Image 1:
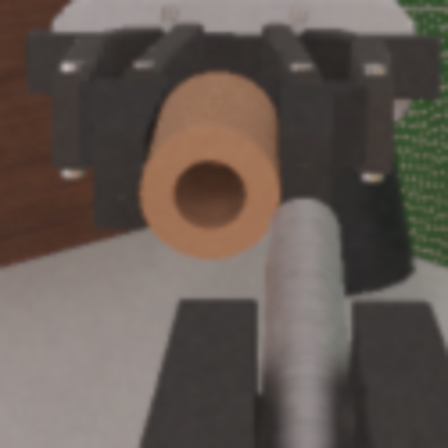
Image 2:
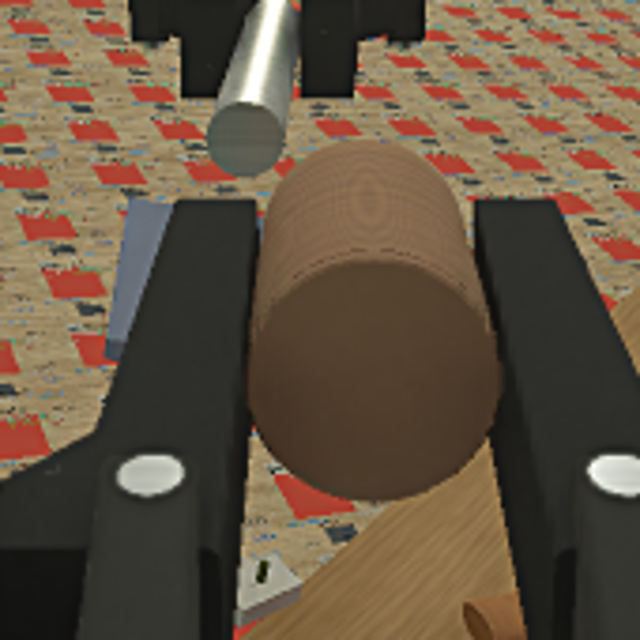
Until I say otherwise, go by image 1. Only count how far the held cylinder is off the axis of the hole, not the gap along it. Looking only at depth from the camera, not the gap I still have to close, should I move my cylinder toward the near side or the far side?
Toward the far side.

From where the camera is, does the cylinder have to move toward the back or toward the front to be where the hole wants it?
back

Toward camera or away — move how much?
4 mm away from the camera.

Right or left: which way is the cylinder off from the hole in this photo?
It's off to the right.

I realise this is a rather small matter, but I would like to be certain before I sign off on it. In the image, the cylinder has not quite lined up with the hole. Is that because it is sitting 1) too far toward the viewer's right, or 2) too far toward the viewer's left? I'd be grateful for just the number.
1
